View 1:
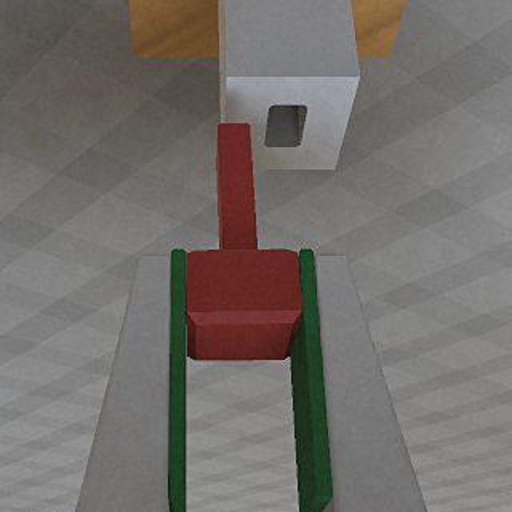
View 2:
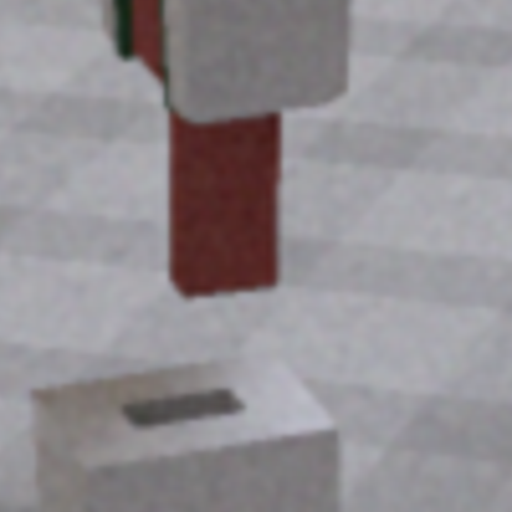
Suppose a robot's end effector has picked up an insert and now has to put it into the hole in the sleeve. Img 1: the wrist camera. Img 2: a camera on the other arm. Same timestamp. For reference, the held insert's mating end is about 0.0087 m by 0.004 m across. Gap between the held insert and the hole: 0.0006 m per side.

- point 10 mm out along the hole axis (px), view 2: (178, 297)
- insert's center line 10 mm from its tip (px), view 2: (224, 176)
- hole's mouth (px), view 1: (285, 126)
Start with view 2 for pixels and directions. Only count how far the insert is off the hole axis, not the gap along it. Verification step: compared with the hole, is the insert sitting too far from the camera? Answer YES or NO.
YES
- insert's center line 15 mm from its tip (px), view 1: (237, 244)
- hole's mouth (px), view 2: (182, 408)
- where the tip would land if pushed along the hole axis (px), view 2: (227, 362)
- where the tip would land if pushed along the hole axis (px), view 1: (231, 98)
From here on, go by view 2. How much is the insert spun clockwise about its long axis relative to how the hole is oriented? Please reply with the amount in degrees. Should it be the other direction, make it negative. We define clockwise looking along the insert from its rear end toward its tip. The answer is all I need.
0
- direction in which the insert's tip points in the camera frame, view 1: [-0.01, -0.86, 0.52]
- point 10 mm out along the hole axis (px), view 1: (289, 188)
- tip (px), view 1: (232, 141)
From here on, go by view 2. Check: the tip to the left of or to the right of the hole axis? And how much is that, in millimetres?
4 mm right
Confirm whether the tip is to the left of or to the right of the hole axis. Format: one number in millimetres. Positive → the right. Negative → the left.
4
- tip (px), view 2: (224, 287)
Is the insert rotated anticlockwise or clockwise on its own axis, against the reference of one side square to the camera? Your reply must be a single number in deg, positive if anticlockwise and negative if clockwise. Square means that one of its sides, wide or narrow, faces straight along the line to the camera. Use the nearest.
18
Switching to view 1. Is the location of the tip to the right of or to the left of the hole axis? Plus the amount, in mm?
7 mm left
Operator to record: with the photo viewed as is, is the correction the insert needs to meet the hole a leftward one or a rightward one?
Rightward
